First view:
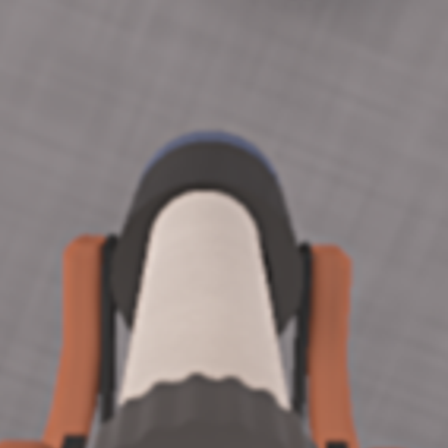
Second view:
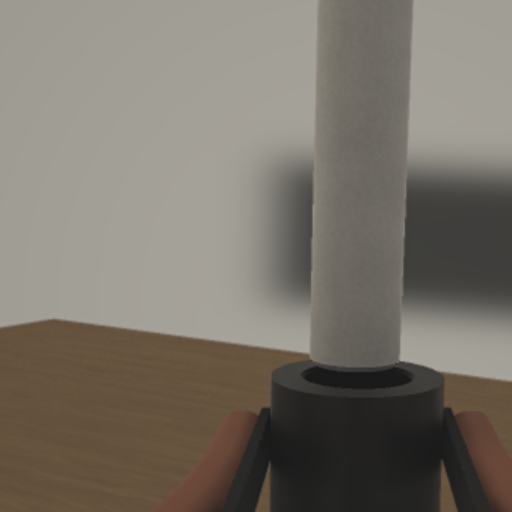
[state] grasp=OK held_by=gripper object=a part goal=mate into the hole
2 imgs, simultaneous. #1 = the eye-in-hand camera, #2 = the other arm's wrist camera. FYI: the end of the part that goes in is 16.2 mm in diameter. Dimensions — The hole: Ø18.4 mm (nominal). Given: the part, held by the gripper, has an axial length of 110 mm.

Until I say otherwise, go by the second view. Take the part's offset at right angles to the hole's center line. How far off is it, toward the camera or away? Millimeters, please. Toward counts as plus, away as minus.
-5.5 mm
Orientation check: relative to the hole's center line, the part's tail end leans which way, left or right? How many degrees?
0.5 degrees right
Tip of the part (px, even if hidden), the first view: (204, 242)
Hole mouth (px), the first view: (207, 276)
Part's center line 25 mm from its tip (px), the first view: (204, 280)
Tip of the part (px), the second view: (354, 362)
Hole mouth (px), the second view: (357, 374)
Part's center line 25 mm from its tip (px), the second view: (358, 224)
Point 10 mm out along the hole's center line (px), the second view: (359, 317)
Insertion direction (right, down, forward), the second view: [-0.02, 0.99, 0.11]
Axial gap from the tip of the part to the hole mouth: 0.0009 m
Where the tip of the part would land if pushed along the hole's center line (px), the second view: (354, 367)
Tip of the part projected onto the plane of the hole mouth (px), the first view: (204, 241)
